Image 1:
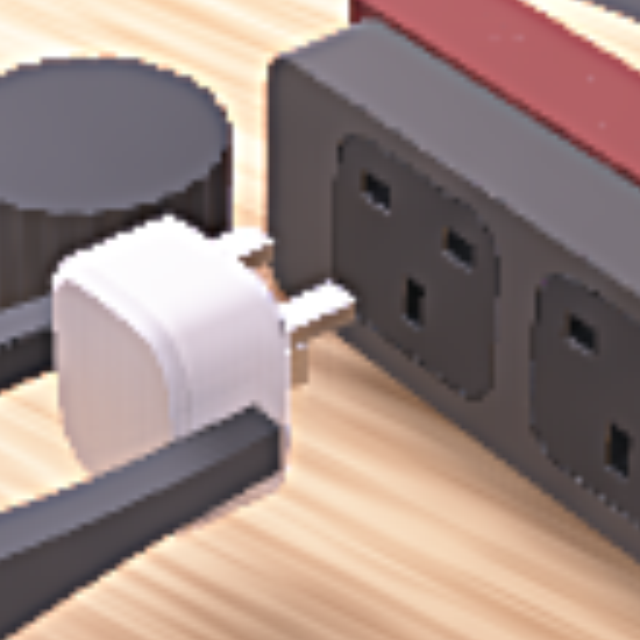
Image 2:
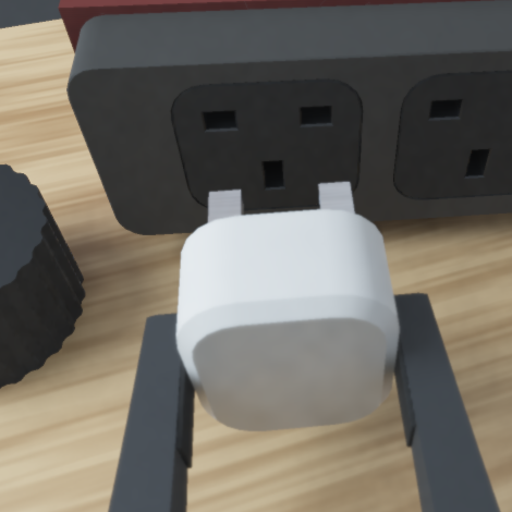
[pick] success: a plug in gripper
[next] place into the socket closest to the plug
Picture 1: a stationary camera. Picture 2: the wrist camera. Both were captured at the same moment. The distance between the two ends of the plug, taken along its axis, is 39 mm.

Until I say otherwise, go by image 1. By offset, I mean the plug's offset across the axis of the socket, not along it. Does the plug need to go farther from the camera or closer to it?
Farther from the camera, by 2.2 mm.
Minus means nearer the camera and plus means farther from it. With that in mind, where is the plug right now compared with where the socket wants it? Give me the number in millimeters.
-2.2 mm
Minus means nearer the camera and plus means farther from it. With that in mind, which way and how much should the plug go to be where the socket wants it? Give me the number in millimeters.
+2.2 mm
